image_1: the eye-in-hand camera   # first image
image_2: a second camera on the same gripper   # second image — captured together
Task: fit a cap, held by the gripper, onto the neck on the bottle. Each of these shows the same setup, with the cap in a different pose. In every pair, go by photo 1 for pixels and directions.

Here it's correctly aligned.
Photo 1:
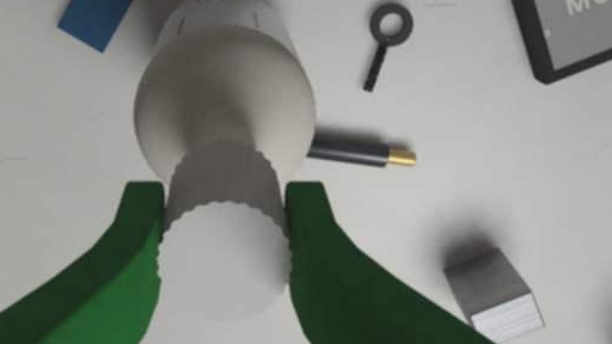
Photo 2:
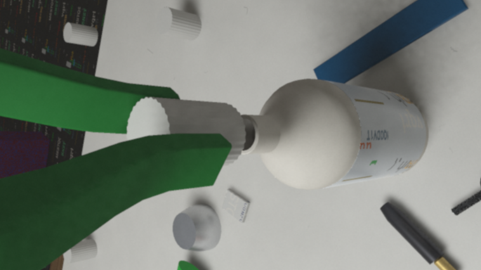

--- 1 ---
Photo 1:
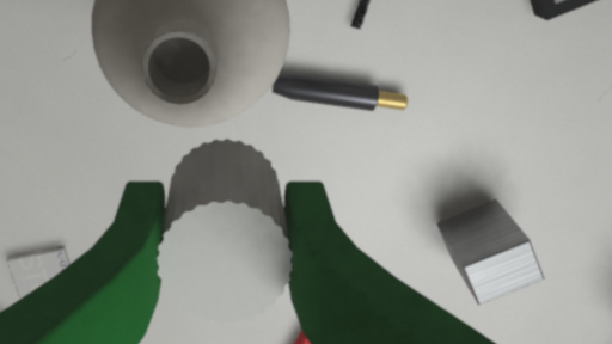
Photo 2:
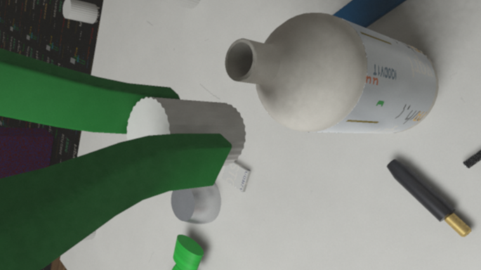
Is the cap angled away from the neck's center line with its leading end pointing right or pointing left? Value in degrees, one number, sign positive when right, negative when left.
-0.7
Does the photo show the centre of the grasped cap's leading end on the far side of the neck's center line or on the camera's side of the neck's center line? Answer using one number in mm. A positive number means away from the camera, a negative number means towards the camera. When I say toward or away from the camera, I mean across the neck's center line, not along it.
+22.5
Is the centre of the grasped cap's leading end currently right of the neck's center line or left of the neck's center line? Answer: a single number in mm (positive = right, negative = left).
+11.7

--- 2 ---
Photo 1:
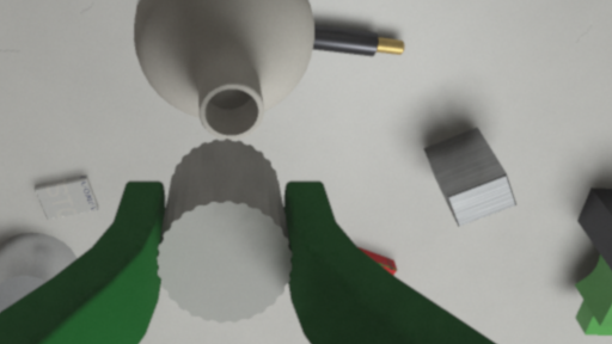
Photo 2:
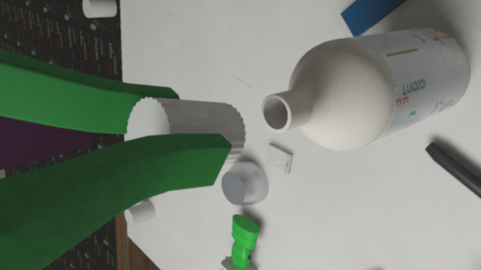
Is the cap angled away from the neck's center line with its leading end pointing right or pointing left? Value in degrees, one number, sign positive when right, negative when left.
+1.3
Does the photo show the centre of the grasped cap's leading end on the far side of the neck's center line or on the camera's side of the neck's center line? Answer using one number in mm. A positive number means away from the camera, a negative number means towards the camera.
+4.7
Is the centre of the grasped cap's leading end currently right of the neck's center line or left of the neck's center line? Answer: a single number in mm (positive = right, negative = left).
-2.8

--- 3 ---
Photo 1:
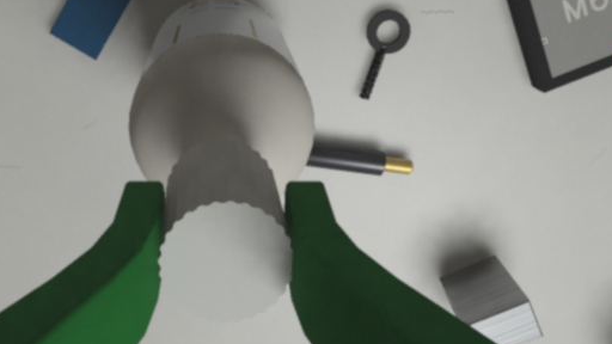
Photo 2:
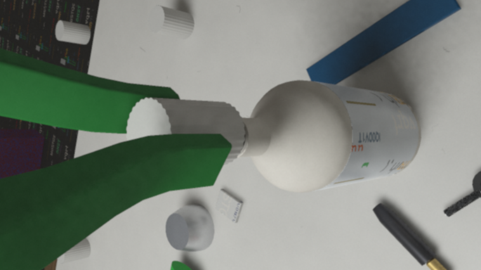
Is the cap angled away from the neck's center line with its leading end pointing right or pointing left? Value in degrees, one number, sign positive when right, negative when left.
-1.1
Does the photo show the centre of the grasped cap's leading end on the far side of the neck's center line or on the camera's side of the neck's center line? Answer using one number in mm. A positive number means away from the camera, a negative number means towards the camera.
-1.5
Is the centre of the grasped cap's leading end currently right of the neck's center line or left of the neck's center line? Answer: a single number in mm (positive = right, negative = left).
-0.5
